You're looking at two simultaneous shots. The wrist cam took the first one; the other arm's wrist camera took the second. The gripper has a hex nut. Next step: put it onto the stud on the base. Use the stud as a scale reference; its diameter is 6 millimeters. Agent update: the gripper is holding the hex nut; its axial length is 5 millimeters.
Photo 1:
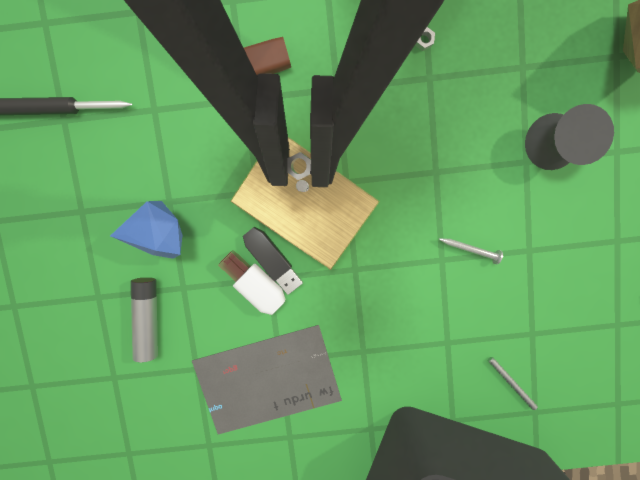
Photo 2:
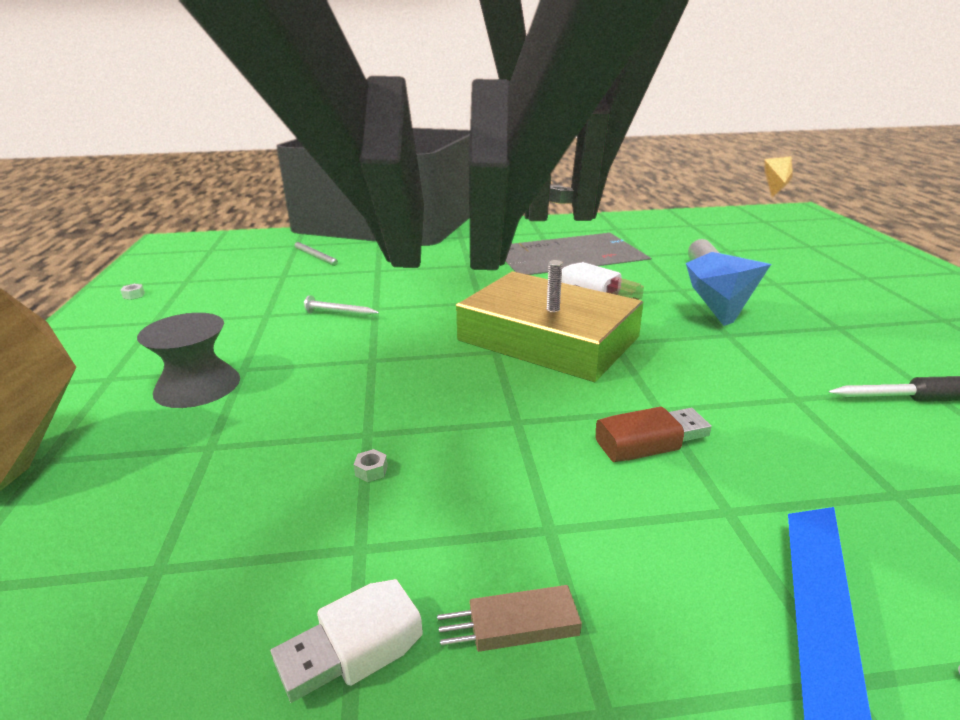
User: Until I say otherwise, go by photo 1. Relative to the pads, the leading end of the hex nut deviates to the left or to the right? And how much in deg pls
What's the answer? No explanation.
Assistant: right, 7°
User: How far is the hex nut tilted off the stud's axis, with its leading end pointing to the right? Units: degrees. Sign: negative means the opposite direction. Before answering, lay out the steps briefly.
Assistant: Leading end at (300, 166)
10 mm back along its center line: (296, 166)
If it were straight, that would be at (299, 164)
The difference has a component of 3.1 px to the left
At about 2.56 px/mm, that's 3.1 / 2.56 = 1.2 mm
Its rear end leans asin(1.2 / 10) = 7° that way, so its leading end points to the right
So: 7
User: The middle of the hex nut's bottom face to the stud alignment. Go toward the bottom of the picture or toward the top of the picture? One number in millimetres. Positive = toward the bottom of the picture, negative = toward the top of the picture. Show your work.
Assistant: Leading end at (300, 166), stud at (301, 185)
Gap along the axis ≈ 27.5 mm
Pushed straight on, it lands at (303, 170)
Its miss has a component of 15.2 px toward the top of the picture
Scale that way ≈ 2.05 px/mm
Offset = 15.2 / 2.05 = 7.4 mm
So: 7.4
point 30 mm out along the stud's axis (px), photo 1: (298, 184)
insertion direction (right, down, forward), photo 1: [0.00, -0.13, 0.99]
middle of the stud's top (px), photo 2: (555, 262)
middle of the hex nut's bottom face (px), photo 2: (558, 201)
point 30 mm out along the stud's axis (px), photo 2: (559, 190)
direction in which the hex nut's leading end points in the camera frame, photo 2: [-0.11, 0.90, 0.43]
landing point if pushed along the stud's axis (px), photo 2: (555, 268)
